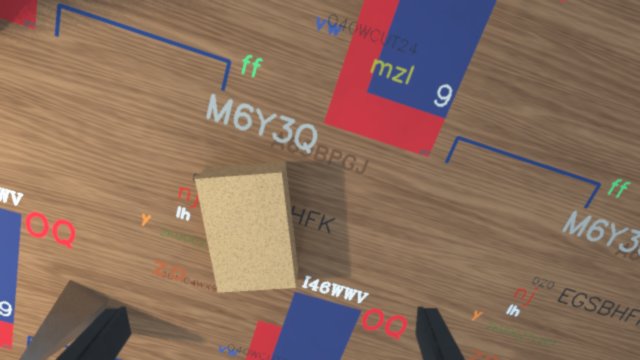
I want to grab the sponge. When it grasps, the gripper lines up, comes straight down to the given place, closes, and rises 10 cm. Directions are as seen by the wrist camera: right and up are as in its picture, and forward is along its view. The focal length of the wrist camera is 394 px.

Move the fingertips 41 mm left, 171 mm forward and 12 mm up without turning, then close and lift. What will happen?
It's held firmly, and lifts cleanly.

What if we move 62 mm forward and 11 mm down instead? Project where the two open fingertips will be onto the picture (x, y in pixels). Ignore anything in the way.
[184, 299] and [386, 299]

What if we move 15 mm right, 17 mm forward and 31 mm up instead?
[185, 231] and [442, 229]

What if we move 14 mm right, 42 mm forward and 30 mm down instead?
[201, 350] and [425, 351]

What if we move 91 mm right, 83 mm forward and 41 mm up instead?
[354, 199] and [538, 198]

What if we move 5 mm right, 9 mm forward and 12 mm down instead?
[153, 342] and [424, 342]

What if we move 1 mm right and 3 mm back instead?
[128, 323] and [422, 323]
